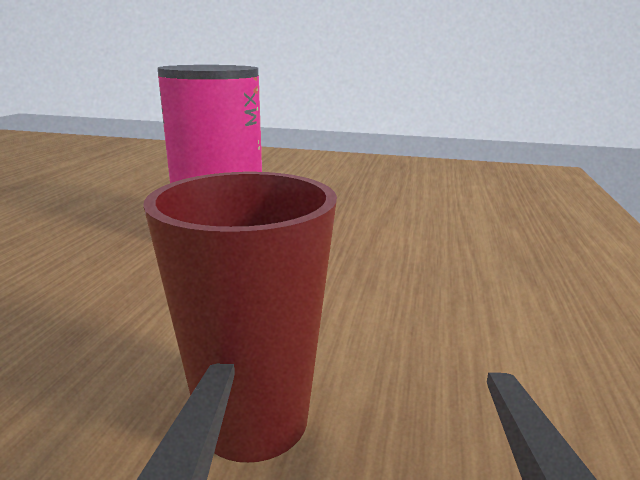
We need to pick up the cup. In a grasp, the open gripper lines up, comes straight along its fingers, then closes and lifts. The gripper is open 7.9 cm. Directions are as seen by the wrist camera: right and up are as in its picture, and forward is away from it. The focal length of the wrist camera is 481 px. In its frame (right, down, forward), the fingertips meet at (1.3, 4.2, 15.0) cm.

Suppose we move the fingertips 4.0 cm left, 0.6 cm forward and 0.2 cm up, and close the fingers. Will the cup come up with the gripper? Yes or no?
No

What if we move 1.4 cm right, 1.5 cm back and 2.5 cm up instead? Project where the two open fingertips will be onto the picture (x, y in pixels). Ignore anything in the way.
(273, 293) and (555, 301)

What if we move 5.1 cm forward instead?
(255, 336) and (444, 342)

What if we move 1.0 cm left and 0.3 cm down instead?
(201, 379) and (453, 388)

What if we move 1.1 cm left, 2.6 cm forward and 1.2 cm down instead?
(215, 383) and (431, 390)
